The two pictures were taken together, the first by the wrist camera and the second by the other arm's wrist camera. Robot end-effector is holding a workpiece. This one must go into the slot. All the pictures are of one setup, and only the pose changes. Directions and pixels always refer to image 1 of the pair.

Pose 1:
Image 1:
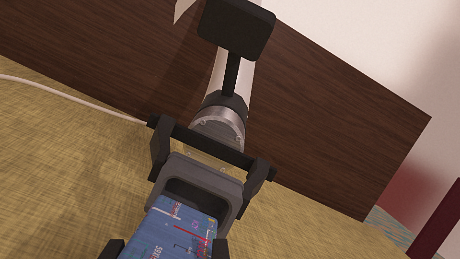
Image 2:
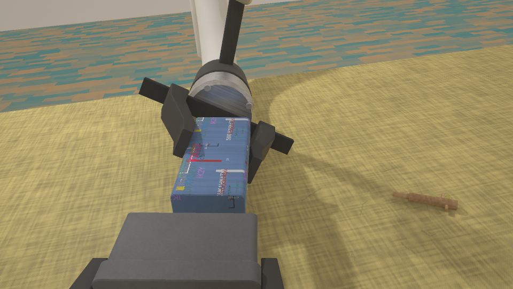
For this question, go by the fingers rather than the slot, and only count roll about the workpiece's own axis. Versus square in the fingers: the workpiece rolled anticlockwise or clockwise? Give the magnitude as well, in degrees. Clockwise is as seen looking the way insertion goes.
clockwise, 26°

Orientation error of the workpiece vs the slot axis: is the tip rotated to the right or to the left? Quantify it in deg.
0°

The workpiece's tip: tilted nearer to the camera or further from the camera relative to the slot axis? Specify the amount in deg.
0°
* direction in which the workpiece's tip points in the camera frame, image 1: [0.01, -0.14, 0.99]
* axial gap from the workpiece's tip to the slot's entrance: 20.5 mm

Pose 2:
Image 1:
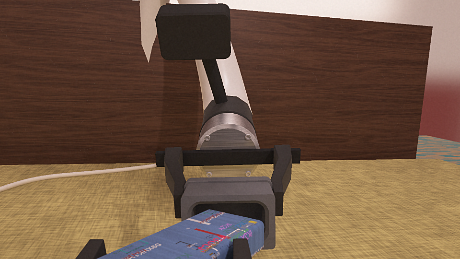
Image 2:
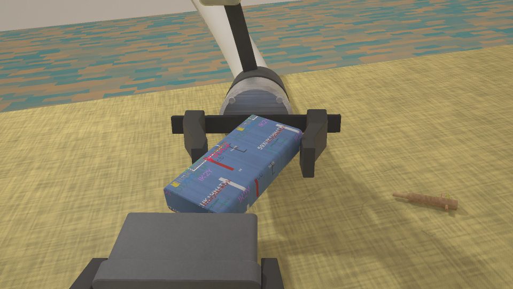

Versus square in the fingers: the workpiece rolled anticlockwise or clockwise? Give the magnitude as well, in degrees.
clockwise, 1°

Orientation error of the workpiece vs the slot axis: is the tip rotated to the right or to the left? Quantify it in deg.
right, 32°

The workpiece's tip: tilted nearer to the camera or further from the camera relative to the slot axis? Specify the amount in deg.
further, 3°
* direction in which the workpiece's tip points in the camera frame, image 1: [0.54, -0.05, 0.84]
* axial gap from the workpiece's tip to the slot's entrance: 13.5 mm

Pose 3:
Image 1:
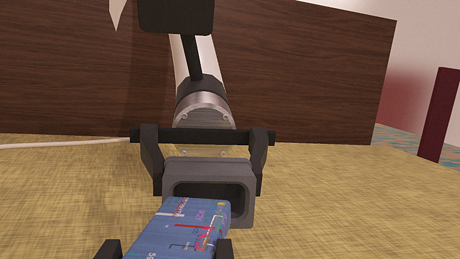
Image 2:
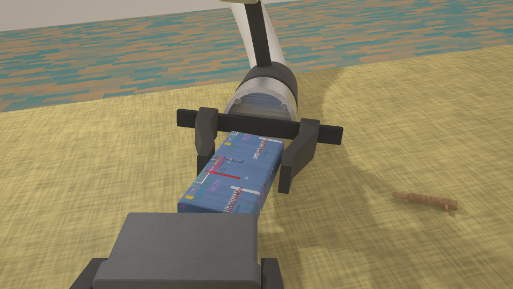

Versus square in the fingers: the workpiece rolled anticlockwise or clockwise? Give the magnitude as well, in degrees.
0°

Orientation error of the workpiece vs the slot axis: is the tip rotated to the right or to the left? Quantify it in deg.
right, 15°

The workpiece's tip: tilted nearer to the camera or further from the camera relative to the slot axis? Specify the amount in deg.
nearer, 3°
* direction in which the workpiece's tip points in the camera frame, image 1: [0.15, -0.26, 0.95]
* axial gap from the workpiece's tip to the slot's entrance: 10.4 mm
